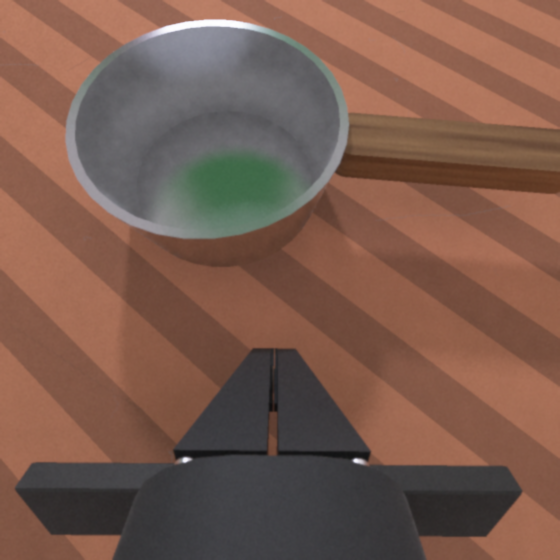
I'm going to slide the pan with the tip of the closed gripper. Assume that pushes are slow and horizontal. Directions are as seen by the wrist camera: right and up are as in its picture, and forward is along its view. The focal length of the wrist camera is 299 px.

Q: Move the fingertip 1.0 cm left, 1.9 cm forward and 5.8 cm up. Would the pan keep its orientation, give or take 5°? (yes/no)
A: yes

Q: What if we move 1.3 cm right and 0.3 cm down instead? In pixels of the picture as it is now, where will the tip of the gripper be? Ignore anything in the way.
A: (308, 359)

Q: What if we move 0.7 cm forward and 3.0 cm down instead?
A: (274, 420)
